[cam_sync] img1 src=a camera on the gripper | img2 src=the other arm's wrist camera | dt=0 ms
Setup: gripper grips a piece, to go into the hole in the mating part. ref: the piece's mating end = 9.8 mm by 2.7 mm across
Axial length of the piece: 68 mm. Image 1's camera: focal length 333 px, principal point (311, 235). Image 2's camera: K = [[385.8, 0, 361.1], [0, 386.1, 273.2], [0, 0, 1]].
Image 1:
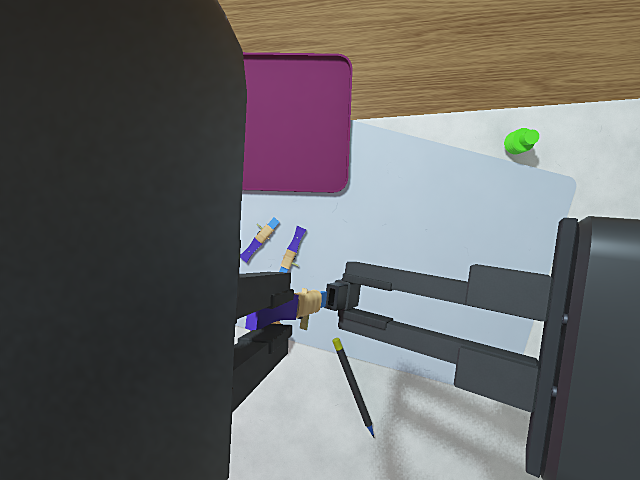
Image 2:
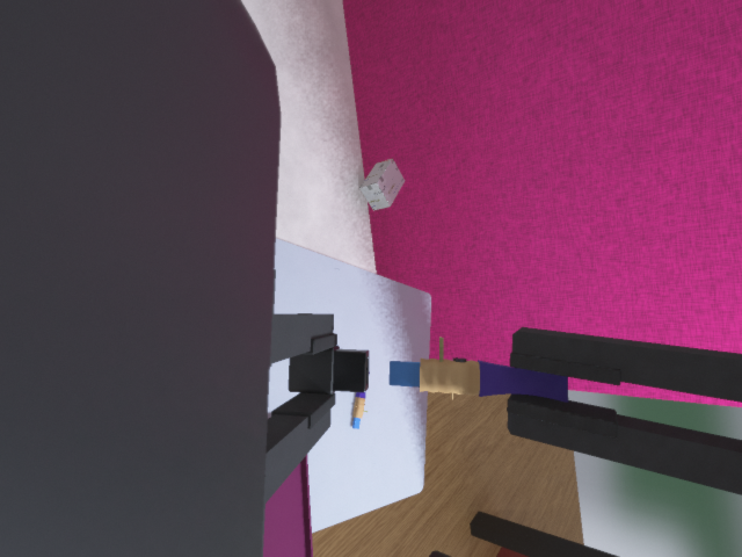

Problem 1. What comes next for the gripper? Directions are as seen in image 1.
It's lined up and straight, so guide it straight in.

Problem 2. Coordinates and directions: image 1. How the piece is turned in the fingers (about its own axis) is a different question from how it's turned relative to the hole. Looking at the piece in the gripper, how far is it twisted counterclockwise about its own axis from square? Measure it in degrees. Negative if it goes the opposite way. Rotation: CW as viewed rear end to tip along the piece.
-8

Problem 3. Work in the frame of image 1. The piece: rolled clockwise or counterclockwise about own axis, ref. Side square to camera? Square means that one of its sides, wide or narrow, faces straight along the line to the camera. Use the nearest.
clockwise

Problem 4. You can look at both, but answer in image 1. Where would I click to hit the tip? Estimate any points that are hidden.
(324, 298)

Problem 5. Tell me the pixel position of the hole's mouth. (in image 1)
(331, 297)

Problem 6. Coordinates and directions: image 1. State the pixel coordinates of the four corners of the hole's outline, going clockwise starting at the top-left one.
(329, 288), (335, 289), (332, 306), (327, 305)

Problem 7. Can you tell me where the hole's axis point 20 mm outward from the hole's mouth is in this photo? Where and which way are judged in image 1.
(315, 301)

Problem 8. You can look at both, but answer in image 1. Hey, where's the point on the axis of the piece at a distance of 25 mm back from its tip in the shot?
(303, 303)

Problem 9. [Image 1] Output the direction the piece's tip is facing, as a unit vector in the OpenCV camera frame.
[0.52, 0.05, 0.85]

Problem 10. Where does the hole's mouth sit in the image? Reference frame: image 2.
(367, 370)

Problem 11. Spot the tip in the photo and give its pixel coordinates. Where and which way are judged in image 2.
(389, 372)

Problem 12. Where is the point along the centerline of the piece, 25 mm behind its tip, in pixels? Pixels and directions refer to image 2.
(450, 376)

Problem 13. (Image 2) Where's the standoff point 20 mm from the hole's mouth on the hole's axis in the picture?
(414, 373)

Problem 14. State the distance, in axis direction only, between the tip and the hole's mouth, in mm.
9

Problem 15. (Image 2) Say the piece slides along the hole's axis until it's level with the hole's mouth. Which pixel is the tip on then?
(367, 371)

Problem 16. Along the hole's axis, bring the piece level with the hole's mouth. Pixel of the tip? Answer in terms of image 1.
(331, 297)
